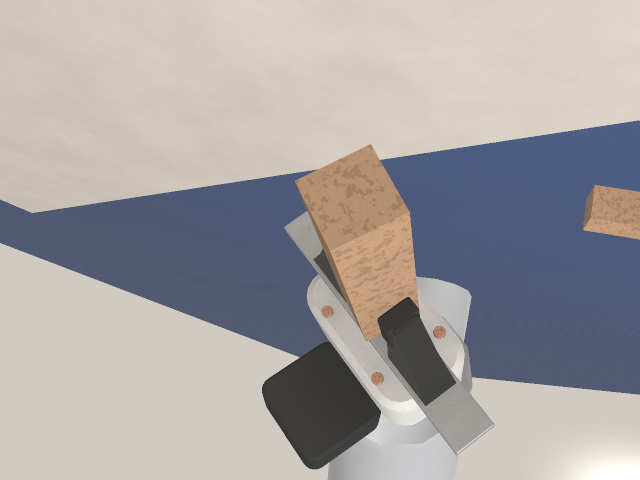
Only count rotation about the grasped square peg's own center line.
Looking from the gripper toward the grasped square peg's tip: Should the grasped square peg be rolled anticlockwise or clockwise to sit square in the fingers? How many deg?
10 degrees clockwise
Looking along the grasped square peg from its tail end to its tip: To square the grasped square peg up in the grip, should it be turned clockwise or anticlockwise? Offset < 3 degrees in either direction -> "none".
Clockwise
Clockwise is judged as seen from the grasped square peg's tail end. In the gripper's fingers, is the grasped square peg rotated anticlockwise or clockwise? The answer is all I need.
Anticlockwise
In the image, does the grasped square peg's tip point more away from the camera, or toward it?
Toward
